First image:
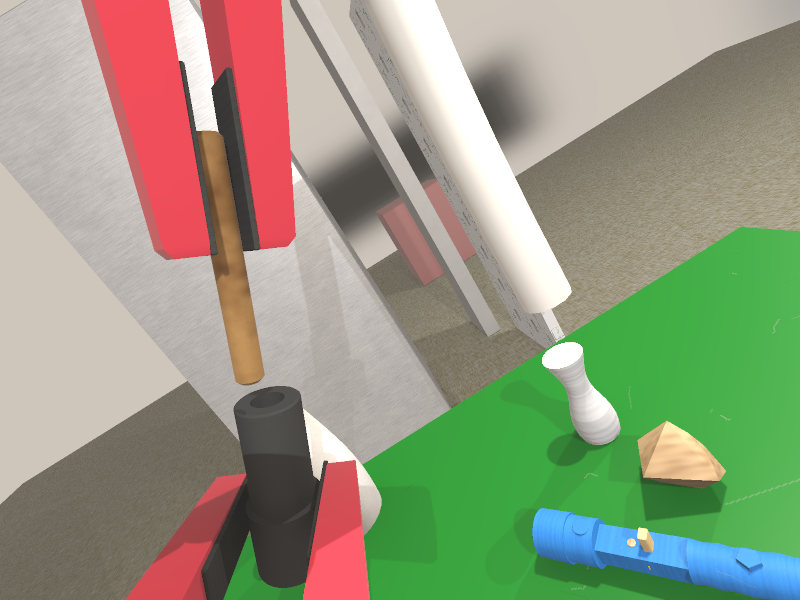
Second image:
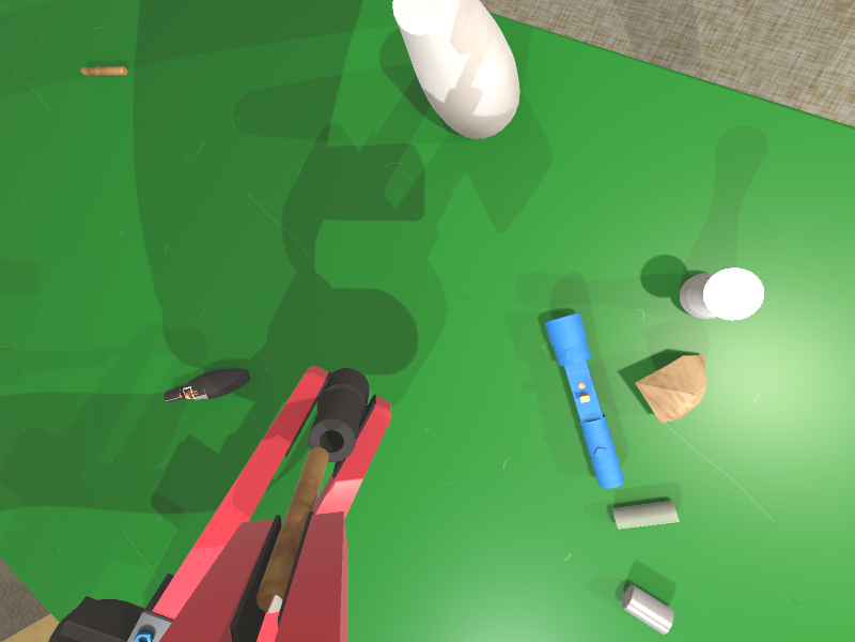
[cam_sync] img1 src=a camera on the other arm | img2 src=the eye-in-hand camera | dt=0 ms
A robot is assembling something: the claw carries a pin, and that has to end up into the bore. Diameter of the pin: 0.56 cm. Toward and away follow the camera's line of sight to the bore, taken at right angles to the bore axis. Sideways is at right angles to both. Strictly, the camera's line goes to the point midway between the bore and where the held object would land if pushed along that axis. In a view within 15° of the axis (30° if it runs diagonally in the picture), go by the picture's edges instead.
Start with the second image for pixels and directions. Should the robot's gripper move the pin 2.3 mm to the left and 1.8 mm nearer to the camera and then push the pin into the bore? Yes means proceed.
No. That move goes the wrong way. Tilt the pin's tail end 2.4° nearer to the camera, pivoting on its leading end. Shift the pin 2.3 mm to the right and 1.8 mm nearer to the camera. Then guide it straight in.
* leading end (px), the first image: x=250, y=380
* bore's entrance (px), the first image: x=267, y=399
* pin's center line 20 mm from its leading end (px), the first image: x=232, y=283
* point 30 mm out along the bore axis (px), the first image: x=242, y=257
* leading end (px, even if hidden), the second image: x=318, y=454
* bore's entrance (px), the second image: x=331, y=441
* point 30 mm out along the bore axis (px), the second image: x=312, y=507
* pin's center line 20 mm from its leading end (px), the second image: x=303, y=503
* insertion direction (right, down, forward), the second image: [-0.07, -0.22, 0.97]
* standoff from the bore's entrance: 5.6 mm
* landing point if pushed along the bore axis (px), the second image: x=322, y=444
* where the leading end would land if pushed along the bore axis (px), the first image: x=255, y=405
